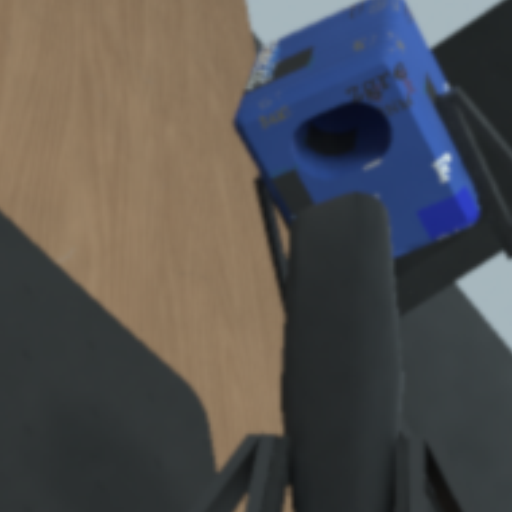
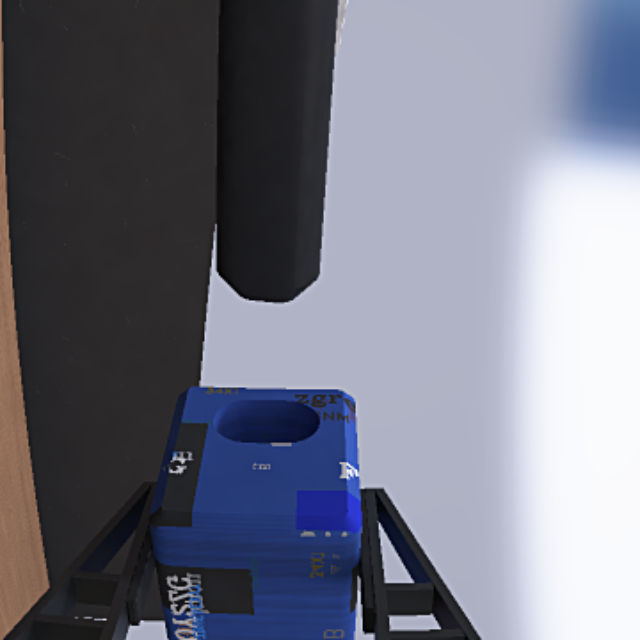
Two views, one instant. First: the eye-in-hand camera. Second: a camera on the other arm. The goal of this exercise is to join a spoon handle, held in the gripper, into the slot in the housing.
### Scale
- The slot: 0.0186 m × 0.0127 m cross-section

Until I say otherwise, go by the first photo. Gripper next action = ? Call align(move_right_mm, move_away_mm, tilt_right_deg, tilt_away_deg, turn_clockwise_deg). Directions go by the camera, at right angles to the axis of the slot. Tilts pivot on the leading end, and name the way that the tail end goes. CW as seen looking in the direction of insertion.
align(-1.4, -1.0, -4, -2, -5)
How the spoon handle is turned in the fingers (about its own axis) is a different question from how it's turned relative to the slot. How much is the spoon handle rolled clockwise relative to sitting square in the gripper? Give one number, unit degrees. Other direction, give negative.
-21.1
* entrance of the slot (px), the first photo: [341, 140]
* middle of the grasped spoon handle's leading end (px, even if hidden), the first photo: [338, 214]
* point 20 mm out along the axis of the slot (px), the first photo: [333, 189]
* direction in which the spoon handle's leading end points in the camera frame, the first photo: [-0.08, -0.35, 0.93]
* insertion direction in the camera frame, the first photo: [-0.01, -0.32, 0.95]
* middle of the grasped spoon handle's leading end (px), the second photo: [266, 291]
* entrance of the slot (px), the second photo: [266, 420]
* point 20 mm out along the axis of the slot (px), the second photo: [264, 322]
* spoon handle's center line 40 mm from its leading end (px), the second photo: [276, 42]
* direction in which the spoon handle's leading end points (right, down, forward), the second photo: [-0.06, 0.89, 0.45]
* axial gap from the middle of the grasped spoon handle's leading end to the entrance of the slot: 26.5 mm
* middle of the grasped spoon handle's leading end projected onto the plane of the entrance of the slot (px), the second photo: [269, 426]
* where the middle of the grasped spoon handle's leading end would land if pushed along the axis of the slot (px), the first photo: [348, 147]
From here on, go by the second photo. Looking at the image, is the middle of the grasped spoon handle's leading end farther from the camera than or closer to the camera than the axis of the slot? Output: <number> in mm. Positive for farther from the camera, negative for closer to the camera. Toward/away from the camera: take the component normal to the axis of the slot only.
-1.7
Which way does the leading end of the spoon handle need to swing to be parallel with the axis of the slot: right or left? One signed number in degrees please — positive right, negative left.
2.3
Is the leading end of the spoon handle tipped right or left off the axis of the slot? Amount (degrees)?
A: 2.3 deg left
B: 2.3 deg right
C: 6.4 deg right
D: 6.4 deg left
A
